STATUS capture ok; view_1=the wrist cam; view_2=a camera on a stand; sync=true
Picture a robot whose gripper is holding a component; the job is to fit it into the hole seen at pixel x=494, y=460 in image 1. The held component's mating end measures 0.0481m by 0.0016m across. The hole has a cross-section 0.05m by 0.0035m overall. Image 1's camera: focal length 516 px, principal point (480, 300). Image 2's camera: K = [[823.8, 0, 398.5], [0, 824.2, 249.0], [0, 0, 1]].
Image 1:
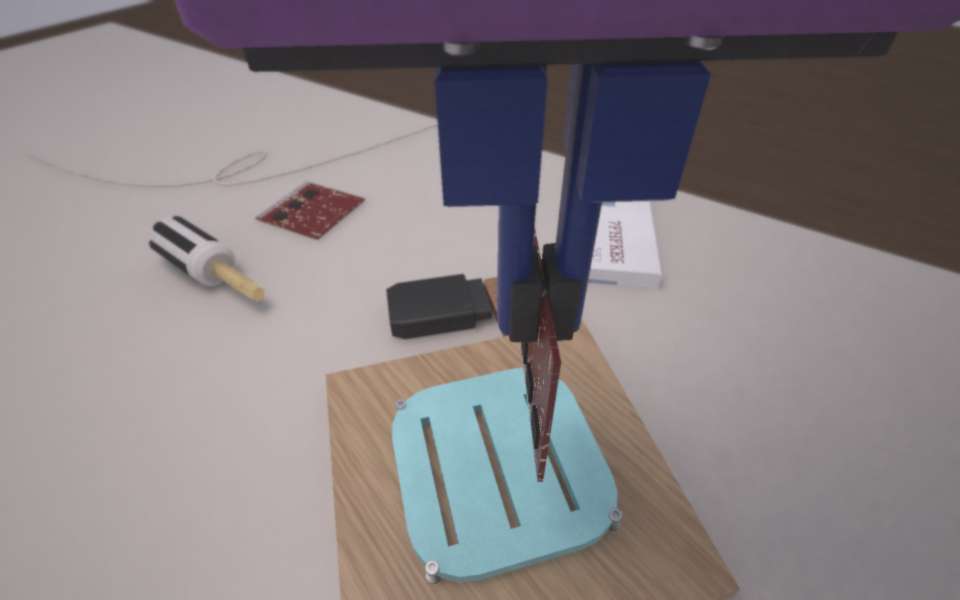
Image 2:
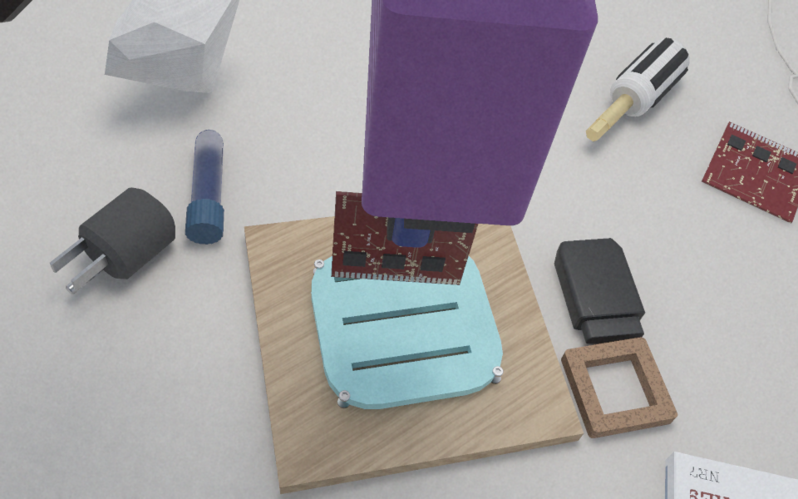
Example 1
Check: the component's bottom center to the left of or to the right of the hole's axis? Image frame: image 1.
Right
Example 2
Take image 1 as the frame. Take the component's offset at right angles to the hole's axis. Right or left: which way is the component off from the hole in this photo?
It's off to the right.
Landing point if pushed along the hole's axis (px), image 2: (386, 333)
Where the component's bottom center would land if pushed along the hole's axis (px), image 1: (524, 475)
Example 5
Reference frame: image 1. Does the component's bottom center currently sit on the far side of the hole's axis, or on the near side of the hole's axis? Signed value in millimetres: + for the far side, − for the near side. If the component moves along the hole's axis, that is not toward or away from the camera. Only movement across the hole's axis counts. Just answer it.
-4.9
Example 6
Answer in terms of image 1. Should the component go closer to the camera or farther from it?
Farther
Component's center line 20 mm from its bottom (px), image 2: (401, 249)
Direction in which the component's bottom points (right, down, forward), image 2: [-0.10, 0.56, 0.82]
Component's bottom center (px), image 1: (530, 406)
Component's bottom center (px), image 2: (395, 279)
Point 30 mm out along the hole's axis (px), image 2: (409, 275)
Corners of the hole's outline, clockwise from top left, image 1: (472, 406), (481, 404), (521, 526), (510, 529)
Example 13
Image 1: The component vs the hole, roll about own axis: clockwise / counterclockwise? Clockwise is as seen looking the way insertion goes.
Clockwise
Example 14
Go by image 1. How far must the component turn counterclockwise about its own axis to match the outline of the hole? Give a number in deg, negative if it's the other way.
13
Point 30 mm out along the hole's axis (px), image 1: (495, 413)
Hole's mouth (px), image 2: (401, 313)
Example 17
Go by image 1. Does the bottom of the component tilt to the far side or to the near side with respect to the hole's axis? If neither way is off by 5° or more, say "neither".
neither
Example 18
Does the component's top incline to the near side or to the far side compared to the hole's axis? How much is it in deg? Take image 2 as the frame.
0°
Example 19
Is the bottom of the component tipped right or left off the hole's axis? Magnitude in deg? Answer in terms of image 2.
0°
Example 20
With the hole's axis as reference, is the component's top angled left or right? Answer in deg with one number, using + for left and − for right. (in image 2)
0
